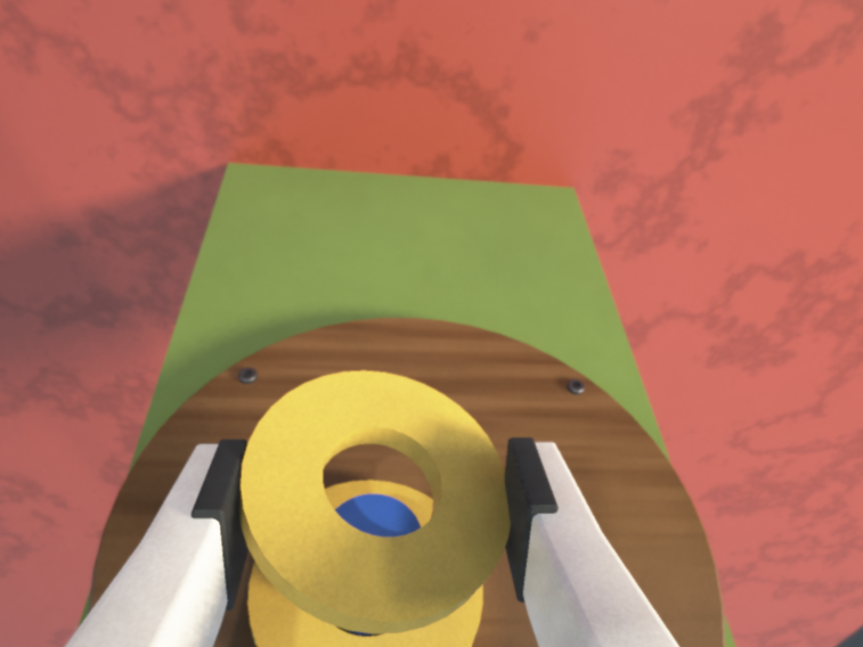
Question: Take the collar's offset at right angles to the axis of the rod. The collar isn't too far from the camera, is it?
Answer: Yes, it is.

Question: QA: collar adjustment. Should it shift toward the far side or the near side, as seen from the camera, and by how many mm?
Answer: Near side, 3.9 mm

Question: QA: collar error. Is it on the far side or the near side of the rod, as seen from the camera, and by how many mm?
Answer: Far side, 3.9 mm

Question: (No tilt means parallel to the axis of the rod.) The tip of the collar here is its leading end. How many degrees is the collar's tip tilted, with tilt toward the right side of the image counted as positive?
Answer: -10°
